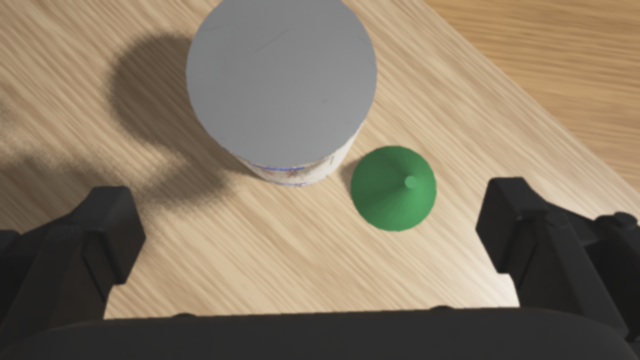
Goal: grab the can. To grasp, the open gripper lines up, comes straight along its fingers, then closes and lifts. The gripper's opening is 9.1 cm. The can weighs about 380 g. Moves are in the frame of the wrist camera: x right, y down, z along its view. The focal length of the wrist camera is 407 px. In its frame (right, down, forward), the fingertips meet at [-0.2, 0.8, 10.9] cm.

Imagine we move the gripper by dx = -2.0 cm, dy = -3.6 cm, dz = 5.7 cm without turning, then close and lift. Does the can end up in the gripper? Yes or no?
Yes

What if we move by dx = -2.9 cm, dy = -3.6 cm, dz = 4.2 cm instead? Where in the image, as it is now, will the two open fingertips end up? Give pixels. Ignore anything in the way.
[112, 107] and [358, 102]

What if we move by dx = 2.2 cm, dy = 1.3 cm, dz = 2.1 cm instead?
[239, 249] and [524, 241]

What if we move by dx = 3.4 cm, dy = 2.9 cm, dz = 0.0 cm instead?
[267, 323] and [606, 312]

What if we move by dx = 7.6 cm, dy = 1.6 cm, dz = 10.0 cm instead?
[374, 227] and [550, 223]

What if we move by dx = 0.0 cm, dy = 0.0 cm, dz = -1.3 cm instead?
[114, 216] and [502, 207]
